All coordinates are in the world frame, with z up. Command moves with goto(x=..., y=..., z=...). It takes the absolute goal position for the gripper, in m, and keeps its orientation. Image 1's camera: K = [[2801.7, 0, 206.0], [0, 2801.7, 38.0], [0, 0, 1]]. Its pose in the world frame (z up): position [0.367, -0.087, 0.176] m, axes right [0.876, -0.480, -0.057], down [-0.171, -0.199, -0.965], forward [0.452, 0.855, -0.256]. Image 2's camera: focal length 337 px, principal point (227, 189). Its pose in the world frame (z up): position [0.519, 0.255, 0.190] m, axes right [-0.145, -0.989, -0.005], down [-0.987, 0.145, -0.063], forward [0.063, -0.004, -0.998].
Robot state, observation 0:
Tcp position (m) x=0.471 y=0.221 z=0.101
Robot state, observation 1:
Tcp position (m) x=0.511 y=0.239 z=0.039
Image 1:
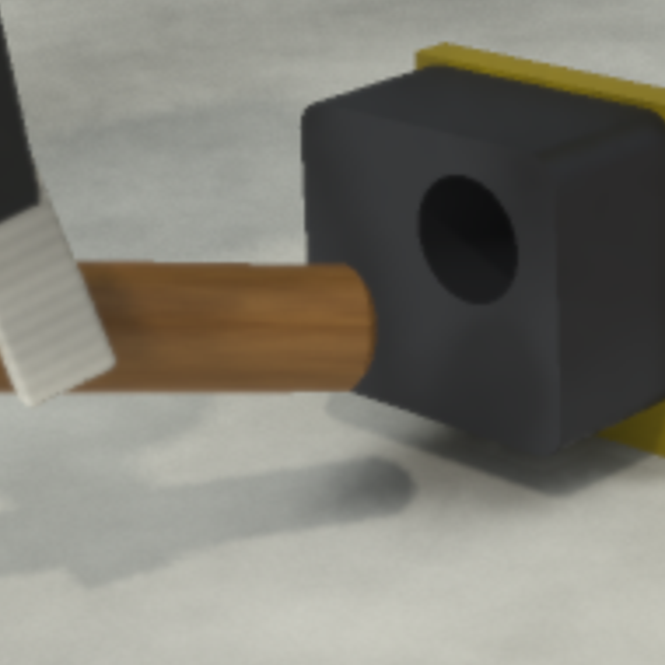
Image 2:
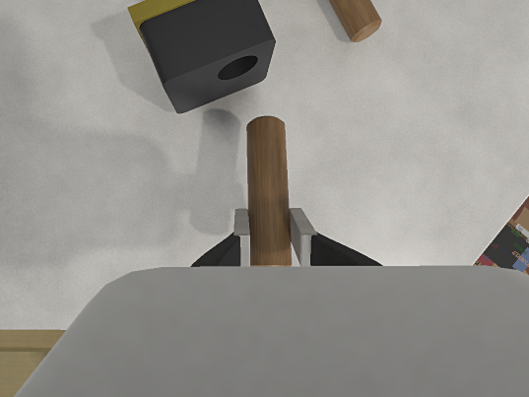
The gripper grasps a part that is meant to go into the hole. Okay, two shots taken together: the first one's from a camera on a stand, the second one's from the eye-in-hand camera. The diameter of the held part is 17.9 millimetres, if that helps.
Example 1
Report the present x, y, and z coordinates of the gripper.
x=0.511 y=0.239 z=0.039

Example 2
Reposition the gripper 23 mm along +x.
goto(x=0.534, y=0.239, z=0.039)
